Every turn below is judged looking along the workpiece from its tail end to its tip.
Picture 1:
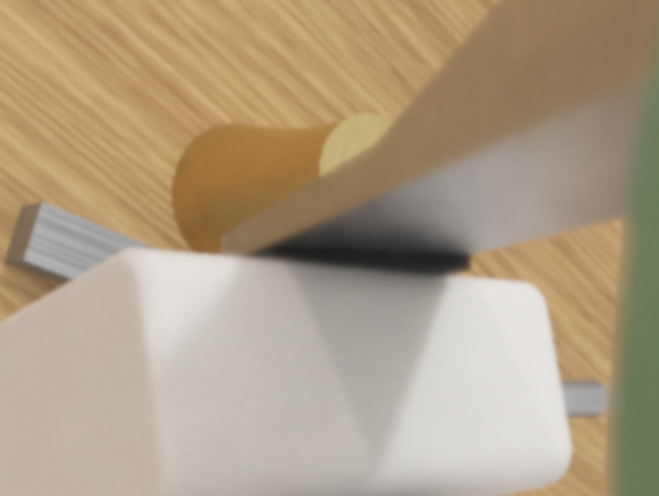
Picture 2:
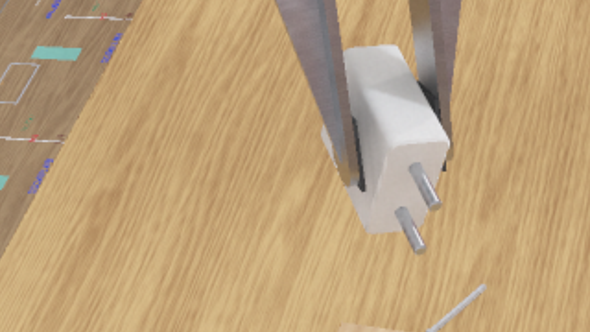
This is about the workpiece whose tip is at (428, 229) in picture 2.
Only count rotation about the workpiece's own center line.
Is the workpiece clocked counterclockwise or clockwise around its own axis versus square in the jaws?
Counterclockwise

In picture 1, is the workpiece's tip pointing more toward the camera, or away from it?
Away
